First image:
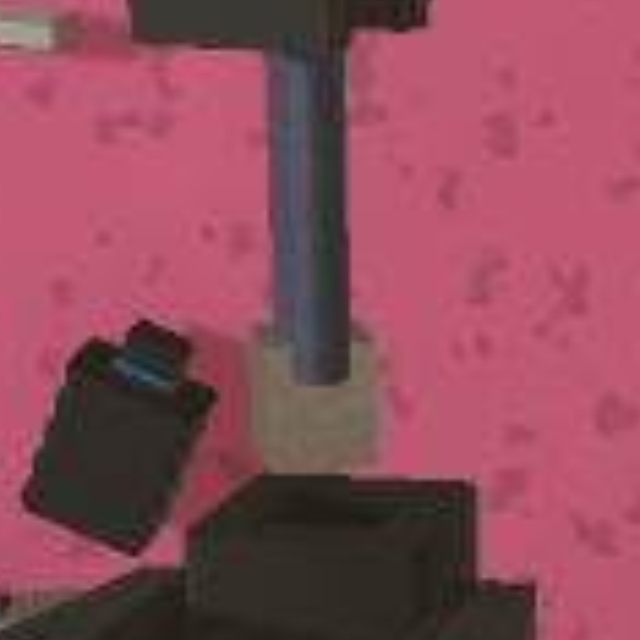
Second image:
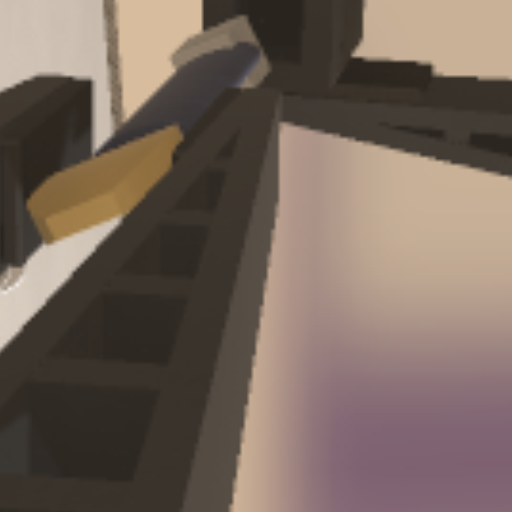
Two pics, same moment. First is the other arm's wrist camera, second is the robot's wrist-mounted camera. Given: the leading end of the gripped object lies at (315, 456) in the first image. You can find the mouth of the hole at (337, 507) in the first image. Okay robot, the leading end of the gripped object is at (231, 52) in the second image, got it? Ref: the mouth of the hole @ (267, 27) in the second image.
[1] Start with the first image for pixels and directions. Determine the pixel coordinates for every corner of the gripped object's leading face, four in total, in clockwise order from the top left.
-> (255, 447), (356, 440), (375, 466), (270, 474)
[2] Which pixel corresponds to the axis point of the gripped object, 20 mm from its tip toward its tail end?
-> (308, 226)
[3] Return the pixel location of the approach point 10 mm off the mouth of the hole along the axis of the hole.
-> (335, 391)
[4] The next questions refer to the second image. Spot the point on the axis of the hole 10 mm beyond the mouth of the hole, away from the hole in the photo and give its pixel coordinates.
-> (250, 45)
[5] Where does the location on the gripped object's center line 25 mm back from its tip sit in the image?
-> (183, 105)
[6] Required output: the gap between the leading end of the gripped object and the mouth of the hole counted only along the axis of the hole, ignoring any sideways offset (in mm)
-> 3.0
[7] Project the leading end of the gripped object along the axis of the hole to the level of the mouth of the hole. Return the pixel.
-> (236, 46)
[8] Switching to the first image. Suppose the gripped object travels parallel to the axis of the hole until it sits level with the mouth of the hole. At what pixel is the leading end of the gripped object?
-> (315, 490)
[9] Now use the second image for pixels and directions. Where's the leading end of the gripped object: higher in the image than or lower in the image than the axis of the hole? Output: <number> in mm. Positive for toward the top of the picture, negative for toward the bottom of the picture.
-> -3.0
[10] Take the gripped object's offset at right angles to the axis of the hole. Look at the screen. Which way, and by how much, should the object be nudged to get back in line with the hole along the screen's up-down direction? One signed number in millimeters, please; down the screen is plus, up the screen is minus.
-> -3.0 mm
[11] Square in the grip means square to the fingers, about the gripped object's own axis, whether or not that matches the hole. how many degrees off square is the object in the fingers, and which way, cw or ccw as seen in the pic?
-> 26° ccw
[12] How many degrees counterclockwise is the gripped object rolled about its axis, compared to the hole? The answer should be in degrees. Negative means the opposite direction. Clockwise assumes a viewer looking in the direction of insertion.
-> 26
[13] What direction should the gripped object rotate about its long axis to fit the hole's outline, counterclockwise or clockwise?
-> Clockwise
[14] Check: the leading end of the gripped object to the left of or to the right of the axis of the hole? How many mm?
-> 4.8 mm left
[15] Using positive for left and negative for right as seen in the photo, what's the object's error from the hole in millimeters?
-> +4.8 mm
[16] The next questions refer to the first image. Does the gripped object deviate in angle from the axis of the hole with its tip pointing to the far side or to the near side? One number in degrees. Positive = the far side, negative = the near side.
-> 1
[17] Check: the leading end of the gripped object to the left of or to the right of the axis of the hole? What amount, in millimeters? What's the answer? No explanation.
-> 1.8 mm left
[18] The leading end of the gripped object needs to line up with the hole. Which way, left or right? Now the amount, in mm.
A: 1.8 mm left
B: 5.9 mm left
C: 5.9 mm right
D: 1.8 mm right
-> D
